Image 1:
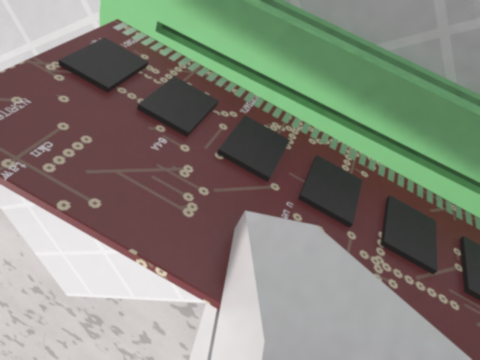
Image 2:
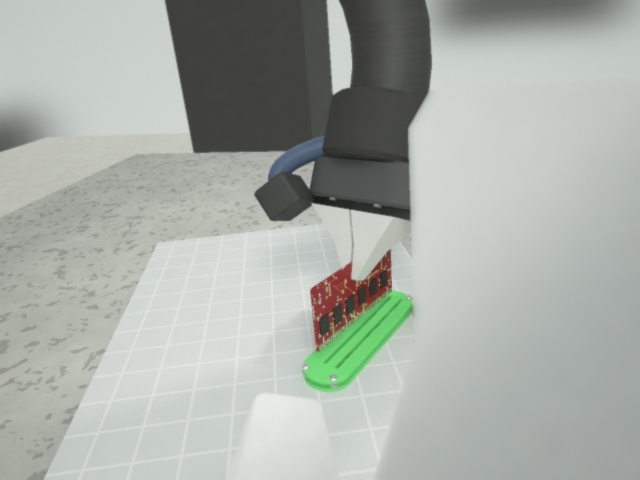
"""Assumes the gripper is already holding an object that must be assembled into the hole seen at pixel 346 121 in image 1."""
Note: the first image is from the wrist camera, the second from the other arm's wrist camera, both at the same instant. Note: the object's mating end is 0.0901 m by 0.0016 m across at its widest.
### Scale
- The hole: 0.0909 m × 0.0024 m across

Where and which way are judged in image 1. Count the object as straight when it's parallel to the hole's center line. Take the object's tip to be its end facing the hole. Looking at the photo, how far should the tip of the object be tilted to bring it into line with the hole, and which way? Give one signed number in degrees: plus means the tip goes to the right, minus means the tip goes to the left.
2°

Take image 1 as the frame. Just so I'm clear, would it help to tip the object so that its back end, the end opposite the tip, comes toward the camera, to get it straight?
No

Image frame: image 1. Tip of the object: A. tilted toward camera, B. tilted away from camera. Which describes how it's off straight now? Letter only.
B

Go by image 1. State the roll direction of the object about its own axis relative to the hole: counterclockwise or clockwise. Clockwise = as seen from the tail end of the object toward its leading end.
clockwise

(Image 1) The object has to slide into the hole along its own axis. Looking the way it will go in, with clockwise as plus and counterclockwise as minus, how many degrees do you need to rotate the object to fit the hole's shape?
-3°

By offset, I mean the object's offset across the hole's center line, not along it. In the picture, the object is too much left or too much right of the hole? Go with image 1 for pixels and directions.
Too much left

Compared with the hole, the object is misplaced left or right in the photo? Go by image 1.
Left
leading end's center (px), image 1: [320, 133]
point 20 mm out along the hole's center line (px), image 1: [324, 174]
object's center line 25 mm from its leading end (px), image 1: [287, 213]
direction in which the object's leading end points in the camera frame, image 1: [0.34, -0.55, 0.77]
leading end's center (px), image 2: [357, 318]
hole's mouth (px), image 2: [360, 326]
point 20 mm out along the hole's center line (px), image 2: [359, 302]
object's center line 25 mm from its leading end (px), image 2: [355, 286]
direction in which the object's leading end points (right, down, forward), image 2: [0.08, 0.92, 0.38]
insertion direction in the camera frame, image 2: [0.08, 0.91, 0.42]
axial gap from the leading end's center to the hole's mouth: 8.9 mm
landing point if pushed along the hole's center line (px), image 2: [358, 329]
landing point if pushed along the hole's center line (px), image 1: [330, 113]

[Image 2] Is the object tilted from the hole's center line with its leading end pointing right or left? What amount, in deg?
right, 1°
